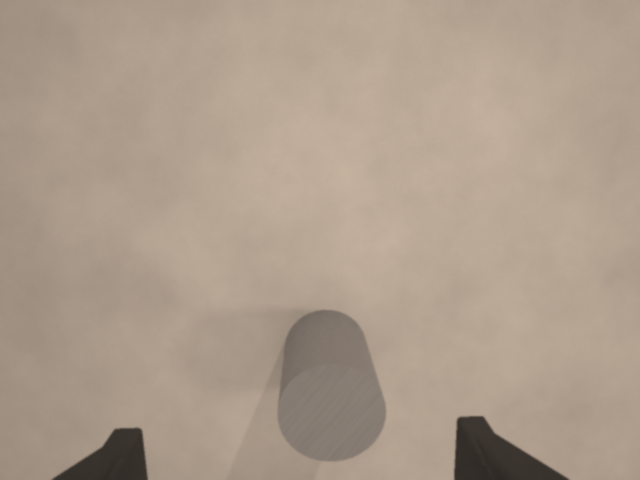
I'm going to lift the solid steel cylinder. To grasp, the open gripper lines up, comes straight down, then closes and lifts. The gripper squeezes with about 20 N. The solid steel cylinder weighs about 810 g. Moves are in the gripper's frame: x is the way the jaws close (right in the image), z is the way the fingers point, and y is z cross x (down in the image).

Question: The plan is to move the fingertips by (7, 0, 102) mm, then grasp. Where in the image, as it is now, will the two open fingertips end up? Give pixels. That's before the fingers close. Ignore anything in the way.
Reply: (235, 317) and (401, 312)

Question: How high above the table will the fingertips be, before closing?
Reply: 21 mm

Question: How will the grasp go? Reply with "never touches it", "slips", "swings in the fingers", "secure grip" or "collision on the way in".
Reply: slips
